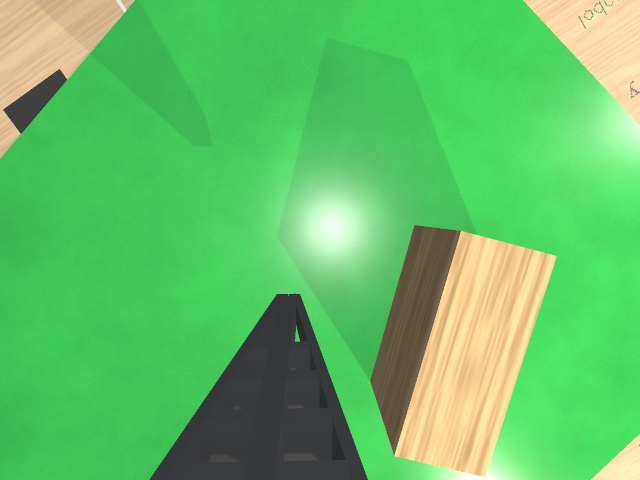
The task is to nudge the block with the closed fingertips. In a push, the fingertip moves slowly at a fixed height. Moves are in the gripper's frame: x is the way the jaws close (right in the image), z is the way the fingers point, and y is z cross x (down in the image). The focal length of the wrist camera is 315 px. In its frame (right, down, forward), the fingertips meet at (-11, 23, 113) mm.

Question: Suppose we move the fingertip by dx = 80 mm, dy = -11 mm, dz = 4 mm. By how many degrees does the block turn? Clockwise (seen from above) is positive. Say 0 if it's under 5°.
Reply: 34

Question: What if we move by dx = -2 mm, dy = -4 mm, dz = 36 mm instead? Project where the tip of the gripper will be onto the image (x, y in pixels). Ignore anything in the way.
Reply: (288, 250)

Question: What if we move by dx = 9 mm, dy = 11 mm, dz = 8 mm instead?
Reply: (314, 314)

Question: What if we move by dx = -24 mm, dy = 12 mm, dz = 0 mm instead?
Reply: (227, 331)
